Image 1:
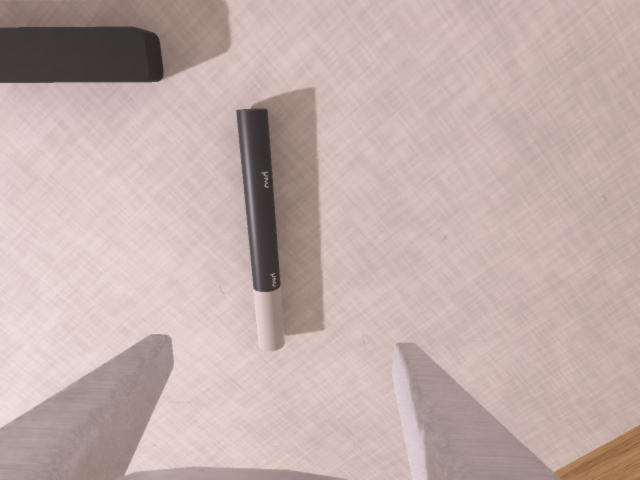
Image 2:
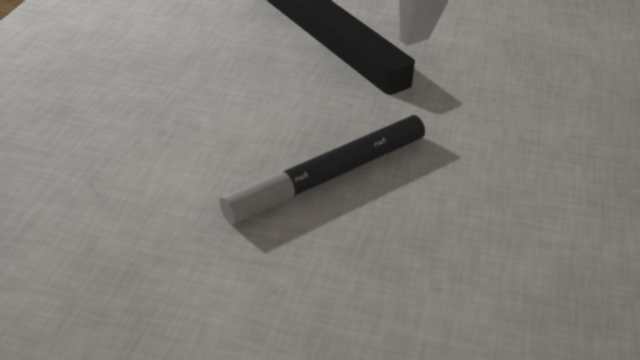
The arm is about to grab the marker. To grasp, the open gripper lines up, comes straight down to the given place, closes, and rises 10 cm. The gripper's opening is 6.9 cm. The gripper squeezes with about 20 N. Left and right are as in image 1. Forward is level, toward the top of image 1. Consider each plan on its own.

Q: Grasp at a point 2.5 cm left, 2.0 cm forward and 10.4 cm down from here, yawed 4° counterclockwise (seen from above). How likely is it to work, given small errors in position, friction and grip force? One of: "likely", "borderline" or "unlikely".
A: unlikely

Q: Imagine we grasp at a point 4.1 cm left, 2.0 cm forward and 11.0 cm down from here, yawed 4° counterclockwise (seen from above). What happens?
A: A finger catches its edge, and pushes it aside.

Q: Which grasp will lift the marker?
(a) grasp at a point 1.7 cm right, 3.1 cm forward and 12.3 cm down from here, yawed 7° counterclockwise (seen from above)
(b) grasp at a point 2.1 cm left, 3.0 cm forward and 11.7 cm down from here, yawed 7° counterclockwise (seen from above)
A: (b)

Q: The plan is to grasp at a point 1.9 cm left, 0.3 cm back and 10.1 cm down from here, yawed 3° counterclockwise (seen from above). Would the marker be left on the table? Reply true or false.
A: true

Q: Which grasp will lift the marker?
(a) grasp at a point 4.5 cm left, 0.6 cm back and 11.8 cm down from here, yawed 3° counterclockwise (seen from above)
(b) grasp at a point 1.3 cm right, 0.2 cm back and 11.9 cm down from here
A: (a)

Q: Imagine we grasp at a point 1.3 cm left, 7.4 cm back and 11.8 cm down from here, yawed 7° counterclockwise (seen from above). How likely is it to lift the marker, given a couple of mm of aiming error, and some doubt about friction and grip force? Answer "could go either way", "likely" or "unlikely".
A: likely
